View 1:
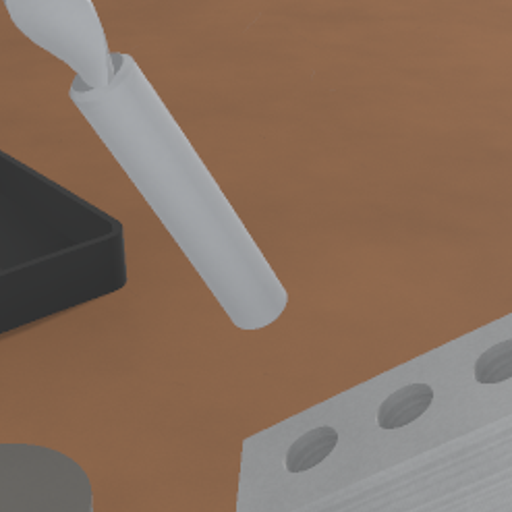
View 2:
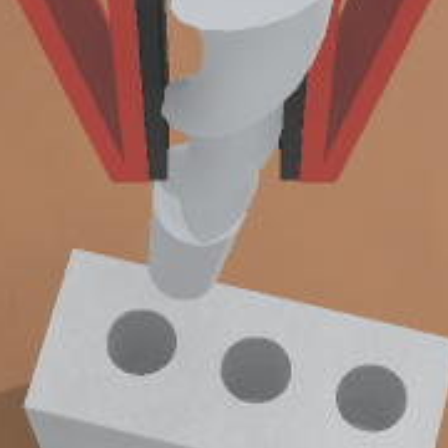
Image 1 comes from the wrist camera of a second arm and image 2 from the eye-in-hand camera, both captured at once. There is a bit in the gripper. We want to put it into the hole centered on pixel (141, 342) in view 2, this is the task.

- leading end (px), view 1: [261, 309]
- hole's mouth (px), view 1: [310, 449]
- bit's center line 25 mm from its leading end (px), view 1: [185, 197]
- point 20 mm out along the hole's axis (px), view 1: [243, 360]
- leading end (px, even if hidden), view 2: [183, 265]
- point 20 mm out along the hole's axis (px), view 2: [133, 285]
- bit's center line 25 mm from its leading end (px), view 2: [191, 234]
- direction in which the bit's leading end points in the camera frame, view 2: [-0.06, -0.04, 1.00]
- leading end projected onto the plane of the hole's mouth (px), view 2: [188, 339]
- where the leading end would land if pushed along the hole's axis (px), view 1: [345, 425]

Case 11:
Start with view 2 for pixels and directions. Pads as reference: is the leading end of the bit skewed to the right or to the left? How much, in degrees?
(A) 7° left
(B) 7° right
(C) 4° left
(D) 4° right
C

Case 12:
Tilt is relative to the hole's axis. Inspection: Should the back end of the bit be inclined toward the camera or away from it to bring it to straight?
The back end should be inclined 18° away from the camera.

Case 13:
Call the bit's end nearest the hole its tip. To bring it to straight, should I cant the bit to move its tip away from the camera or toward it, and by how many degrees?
Tip toward the camera, 18°

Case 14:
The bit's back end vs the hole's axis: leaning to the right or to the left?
right

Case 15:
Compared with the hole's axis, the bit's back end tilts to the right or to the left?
right

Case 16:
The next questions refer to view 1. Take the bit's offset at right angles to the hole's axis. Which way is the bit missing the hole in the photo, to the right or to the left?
It's missing it to the right.

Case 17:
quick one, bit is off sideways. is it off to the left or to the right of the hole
to the right

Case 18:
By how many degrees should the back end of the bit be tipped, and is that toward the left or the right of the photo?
2°, toward the left.

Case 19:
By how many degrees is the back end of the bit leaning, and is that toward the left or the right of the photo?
2°, toward the right.
